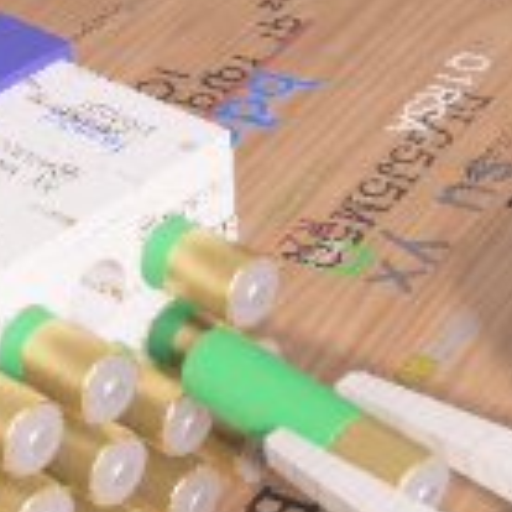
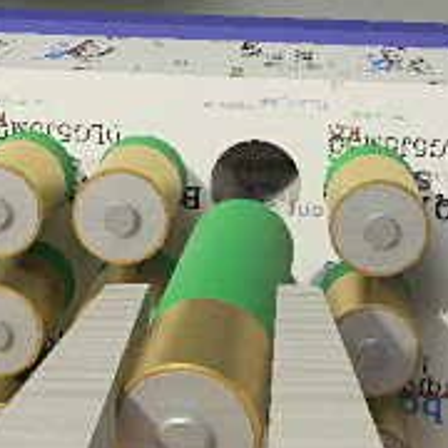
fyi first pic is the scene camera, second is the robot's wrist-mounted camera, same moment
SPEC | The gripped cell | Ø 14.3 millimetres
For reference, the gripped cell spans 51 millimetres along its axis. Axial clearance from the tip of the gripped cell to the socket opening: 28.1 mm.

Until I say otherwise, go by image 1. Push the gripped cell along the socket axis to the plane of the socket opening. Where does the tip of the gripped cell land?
[96, 305]
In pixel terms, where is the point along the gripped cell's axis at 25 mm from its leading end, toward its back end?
[311, 426]
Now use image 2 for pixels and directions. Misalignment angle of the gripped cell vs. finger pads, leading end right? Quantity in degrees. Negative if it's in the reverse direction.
3
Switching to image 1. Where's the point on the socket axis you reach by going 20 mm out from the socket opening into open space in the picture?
[177, 336]
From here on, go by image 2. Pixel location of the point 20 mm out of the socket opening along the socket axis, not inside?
[249, 219]
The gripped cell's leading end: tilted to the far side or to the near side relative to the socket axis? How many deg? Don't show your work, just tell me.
Near side, 3°
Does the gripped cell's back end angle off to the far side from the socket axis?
Yes
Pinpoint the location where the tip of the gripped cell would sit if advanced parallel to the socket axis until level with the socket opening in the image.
[250, 194]
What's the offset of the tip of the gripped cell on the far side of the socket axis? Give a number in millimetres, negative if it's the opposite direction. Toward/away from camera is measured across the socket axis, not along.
2
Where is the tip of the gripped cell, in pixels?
[242, 248]
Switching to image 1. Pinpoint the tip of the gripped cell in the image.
[208, 362]
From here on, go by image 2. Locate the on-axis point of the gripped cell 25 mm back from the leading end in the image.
[218, 324]
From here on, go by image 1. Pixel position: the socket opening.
[97, 296]
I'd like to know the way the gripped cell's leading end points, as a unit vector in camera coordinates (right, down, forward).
[-0.66, -0.42, 0.62]
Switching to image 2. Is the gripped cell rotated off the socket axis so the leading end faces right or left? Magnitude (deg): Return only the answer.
Right, 3°
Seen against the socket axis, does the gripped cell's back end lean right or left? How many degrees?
Left, 3°
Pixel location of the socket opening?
[255, 184]
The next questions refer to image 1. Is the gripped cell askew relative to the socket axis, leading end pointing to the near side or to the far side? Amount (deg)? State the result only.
0°
